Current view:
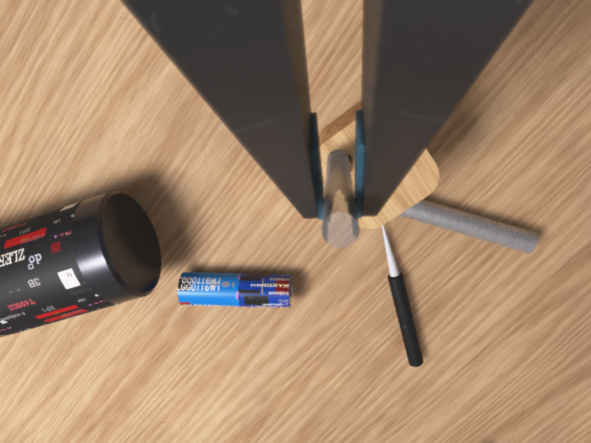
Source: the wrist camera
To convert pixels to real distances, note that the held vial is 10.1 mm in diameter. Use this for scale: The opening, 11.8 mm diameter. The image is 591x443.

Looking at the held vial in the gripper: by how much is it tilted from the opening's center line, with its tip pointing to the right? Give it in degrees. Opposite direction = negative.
0

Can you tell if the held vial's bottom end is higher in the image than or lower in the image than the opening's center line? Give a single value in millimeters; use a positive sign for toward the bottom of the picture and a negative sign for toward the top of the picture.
-3.1

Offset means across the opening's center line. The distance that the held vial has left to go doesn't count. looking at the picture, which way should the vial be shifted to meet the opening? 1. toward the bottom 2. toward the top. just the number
1

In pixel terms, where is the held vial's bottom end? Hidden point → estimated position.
[337, 159]

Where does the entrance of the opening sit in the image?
[341, 164]

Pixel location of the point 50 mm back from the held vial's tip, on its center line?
[338, 186]

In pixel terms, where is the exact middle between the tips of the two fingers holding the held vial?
[339, 203]

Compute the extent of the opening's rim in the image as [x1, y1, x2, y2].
[328, 152, 354, 177]

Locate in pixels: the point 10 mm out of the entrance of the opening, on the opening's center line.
[341, 169]

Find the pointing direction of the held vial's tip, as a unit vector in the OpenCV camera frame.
[0.08, -0.31, 0.95]

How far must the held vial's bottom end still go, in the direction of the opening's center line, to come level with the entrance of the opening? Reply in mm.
Hard to tell from nearly end-on: probably 0 to 11 mm. A look from the side would help.

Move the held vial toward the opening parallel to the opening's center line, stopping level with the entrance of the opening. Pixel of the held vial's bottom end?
[337, 158]
